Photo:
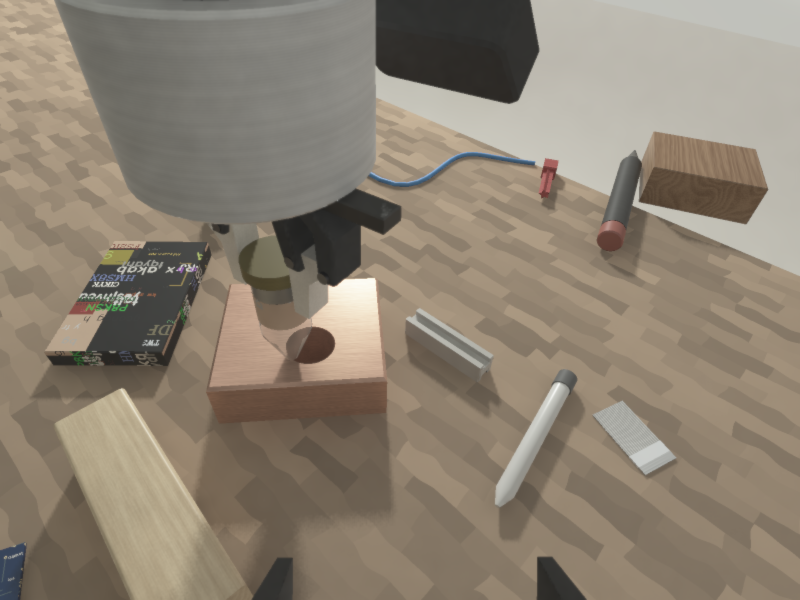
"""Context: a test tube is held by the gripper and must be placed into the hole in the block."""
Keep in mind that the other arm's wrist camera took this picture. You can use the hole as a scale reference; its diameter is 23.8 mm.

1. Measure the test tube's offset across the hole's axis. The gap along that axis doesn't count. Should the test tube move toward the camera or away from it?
away
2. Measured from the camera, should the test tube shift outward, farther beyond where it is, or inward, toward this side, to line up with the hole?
Outward
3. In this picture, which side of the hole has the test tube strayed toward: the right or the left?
It has strayed toward the left.
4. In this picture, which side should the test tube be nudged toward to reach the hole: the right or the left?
It should be nudged toward the right.
